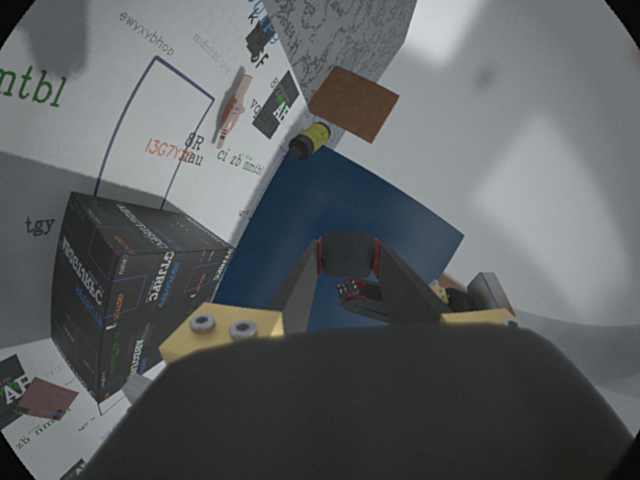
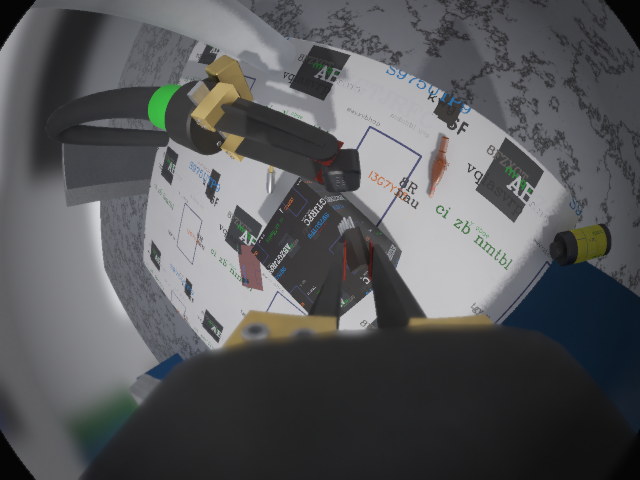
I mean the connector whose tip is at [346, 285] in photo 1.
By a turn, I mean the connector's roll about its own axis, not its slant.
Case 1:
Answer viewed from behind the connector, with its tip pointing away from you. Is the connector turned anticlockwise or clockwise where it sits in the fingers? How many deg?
Clockwise, 20°

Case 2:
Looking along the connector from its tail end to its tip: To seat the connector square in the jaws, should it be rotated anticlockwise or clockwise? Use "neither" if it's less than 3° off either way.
Anticlockwise

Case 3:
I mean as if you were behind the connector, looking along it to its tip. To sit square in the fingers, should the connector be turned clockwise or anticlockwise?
Anticlockwise

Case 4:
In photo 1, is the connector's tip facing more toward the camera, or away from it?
Toward

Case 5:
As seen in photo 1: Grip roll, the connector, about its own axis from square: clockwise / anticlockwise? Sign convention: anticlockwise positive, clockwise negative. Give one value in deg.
20
